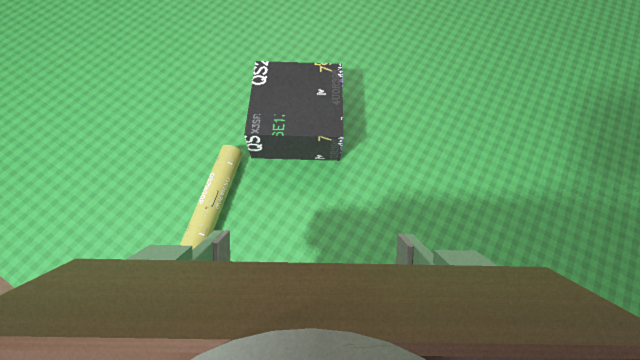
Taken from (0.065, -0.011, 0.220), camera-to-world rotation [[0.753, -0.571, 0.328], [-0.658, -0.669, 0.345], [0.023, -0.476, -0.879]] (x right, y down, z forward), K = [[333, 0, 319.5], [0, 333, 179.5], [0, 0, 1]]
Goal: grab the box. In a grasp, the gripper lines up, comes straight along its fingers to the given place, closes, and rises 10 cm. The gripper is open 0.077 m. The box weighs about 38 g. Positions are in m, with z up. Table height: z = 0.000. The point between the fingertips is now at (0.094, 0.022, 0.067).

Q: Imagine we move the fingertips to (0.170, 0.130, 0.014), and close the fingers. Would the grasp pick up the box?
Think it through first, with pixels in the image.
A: Open fingertips: (248, 108) and (345, 110)
Their height above the table: 0.014 m
Way in: clear.
The fingers overlap it by 0.029 m from their tips.
Width at the pads: 0.068 m
Once gripped, the pads press on it head-on.
Weight: about 38 g
Center of mass: (297, 110)
The pads can hold that.
Answer: Yes
